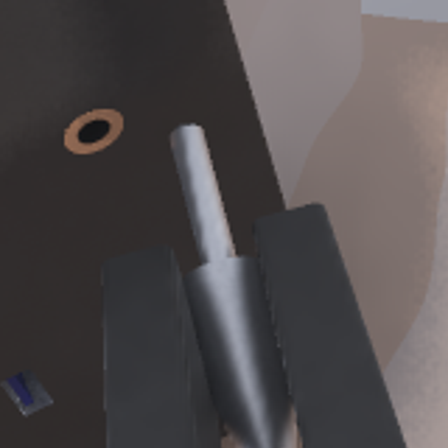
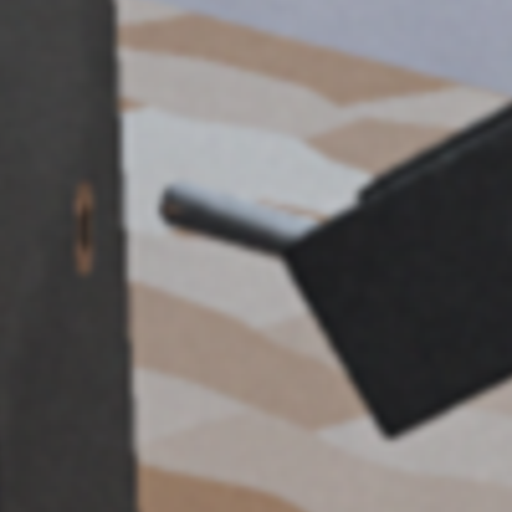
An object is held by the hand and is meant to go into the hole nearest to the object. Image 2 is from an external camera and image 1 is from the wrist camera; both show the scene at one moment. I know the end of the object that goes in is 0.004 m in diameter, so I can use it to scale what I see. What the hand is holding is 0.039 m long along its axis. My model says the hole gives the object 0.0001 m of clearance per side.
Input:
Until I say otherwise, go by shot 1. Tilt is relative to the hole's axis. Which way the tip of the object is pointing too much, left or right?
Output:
It points too much to the right.

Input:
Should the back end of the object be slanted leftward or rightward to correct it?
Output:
It should be slanted rightward.

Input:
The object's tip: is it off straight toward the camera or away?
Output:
Toward, by 13°.

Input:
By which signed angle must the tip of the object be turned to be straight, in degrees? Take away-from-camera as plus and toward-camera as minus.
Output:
+13°

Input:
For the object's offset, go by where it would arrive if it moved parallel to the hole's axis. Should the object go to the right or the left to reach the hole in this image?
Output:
The left

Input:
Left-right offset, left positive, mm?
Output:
-9.6 mm

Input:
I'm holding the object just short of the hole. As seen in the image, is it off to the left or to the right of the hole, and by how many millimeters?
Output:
To the right, 9.6 mm
